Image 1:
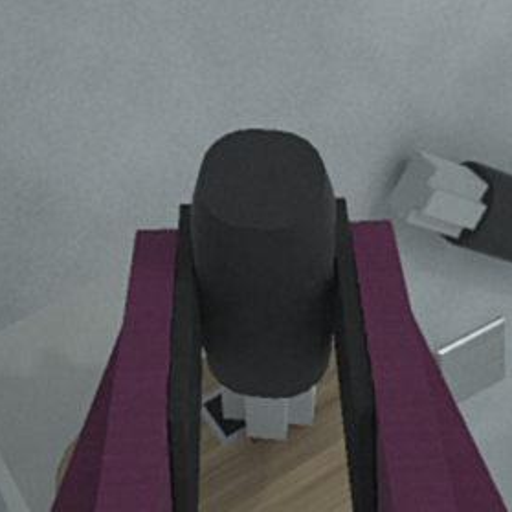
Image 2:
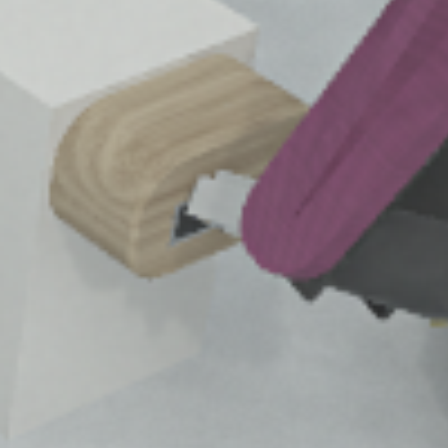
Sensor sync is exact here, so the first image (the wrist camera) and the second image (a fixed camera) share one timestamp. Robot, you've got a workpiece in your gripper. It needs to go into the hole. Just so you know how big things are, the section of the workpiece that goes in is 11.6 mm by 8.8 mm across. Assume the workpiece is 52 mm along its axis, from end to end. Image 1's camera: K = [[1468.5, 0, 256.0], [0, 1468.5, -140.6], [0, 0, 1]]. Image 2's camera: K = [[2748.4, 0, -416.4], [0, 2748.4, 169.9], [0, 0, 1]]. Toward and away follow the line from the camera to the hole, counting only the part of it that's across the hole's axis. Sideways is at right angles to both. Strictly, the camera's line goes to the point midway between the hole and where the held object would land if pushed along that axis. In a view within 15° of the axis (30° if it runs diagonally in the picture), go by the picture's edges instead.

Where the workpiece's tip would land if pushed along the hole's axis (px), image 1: [274, 414]
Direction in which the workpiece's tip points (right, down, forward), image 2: [-0.55, -0.21, 0.81]
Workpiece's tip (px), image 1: [270, 398]
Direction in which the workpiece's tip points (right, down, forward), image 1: [0.02, 0.71, 0.70]
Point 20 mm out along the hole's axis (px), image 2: [289, 274]
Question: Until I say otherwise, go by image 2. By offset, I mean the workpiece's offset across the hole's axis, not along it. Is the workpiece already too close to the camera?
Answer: Yes
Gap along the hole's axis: 3.1 mm
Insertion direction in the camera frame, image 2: [-0.55, -0.48, 0.68]
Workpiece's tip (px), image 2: [213, 204]
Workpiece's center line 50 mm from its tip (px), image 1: [262, 188]
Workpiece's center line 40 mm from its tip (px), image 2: [406, 261]
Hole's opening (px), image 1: [252, 398]
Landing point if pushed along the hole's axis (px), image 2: [200, 195]
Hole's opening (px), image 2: [201, 213]
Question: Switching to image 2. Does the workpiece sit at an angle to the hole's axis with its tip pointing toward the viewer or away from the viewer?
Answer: Away
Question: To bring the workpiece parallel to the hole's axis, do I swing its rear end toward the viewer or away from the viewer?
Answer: Away
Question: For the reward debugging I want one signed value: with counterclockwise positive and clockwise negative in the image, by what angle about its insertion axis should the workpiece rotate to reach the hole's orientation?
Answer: 37°
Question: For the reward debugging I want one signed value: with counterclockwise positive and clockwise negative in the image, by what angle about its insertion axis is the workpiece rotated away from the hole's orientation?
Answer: -37°
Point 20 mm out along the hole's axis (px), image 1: [226, 292]
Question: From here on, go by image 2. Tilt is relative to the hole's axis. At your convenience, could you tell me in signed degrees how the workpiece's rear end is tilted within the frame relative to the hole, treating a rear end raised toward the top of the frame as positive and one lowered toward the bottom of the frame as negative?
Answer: +13°
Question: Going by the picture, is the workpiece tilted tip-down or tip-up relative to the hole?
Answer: tip-down
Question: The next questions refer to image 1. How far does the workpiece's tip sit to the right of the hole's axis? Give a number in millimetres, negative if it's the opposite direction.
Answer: 2.3
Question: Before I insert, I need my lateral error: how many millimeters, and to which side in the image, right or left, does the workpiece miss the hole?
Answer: 2.3 mm, right
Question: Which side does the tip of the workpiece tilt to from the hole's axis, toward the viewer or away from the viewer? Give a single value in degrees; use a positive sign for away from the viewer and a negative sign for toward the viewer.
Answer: 17
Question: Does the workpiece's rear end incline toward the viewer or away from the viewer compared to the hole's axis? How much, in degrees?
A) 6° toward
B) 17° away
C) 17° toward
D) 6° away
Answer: C
